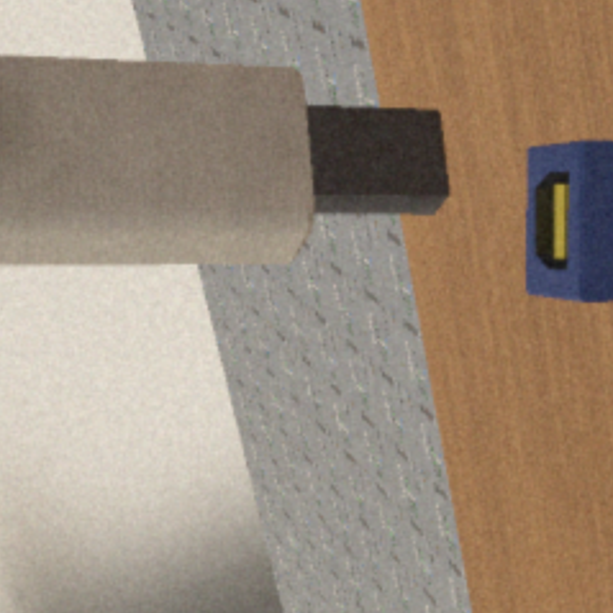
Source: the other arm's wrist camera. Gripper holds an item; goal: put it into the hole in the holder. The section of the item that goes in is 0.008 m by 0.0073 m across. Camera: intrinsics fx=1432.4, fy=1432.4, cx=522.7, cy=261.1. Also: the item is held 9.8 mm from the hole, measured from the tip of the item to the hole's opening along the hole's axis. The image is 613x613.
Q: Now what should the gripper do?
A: Turn the item 21° clockwise, as seen from its tail end. Move the item 4.4 mm toward the bottom of the picture and 3.0 mm to the near side. Then push it straight in.
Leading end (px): [434, 169]
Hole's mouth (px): [551, 221]
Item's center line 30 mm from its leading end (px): [73, 162]
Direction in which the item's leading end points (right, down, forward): [0.93, -0.01, 0.36]
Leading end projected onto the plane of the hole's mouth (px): [539, 170]
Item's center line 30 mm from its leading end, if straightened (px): [73, 162]
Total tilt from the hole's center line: 0°
